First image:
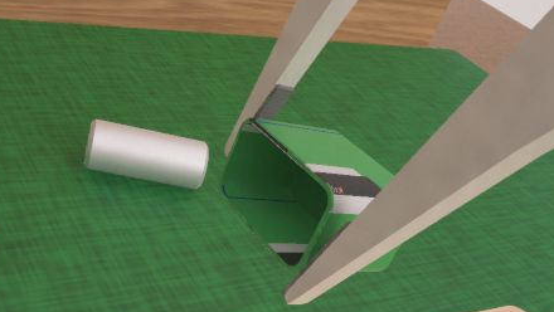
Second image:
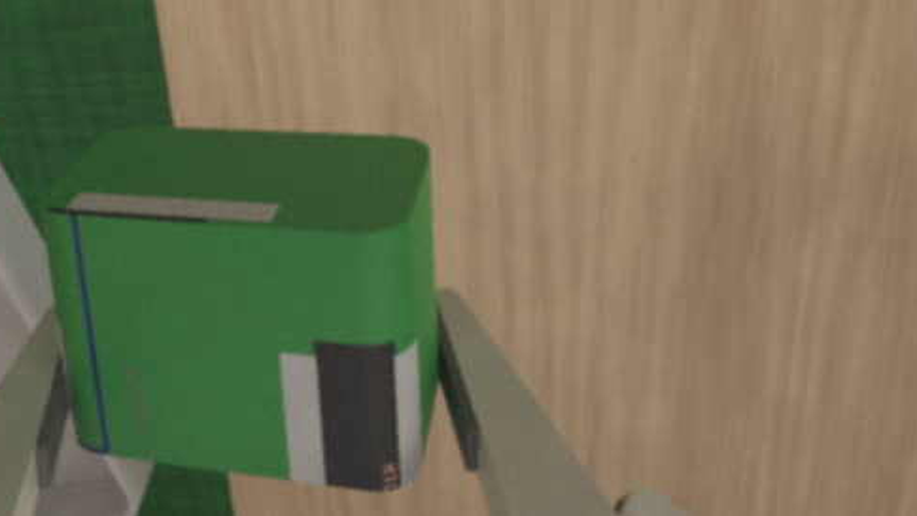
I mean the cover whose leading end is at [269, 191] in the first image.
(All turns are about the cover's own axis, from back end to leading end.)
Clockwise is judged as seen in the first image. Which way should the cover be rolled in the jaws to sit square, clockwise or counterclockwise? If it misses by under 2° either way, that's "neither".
clockwise

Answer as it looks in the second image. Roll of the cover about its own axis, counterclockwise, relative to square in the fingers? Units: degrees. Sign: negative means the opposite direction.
-18

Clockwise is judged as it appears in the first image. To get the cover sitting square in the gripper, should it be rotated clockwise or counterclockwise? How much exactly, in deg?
18° clockwise

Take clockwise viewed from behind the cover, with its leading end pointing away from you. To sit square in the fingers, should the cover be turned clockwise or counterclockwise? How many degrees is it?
18° counterclockwise
